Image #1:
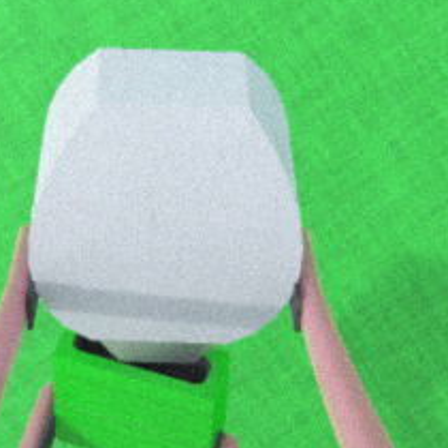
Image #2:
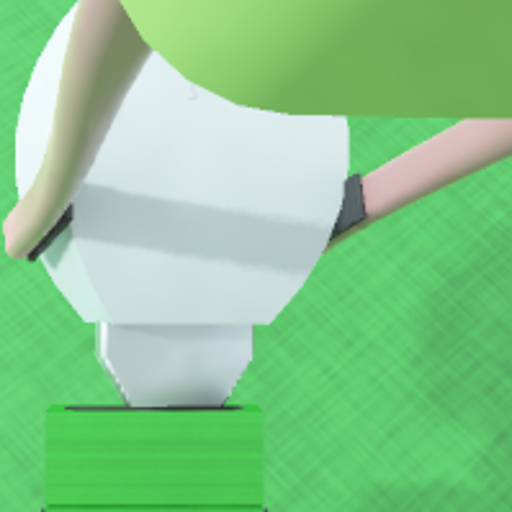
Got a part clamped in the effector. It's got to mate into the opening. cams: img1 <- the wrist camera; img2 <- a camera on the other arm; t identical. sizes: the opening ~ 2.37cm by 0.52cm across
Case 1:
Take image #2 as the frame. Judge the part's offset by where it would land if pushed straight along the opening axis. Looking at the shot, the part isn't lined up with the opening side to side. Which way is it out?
Right
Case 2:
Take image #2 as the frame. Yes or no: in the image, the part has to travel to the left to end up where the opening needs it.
Yes
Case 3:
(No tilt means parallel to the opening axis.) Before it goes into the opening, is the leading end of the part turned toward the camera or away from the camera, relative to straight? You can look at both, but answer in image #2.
toward
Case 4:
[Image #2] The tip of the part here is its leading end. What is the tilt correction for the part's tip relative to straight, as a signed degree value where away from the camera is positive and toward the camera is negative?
+1.8°
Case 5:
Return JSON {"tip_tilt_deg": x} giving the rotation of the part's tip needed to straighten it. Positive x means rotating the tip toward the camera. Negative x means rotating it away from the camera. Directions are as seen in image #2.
{"tip_tilt_deg": -1.8}
